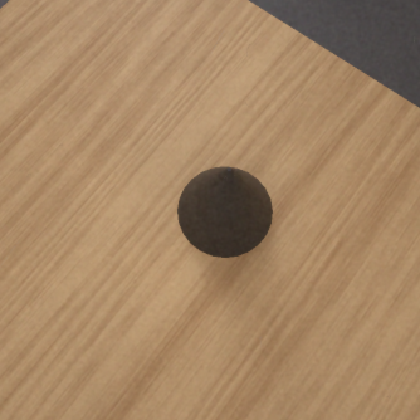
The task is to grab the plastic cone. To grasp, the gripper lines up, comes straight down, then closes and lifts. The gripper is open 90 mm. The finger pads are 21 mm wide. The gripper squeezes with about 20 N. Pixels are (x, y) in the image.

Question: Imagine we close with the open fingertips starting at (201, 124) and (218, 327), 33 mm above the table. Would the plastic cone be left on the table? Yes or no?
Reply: No
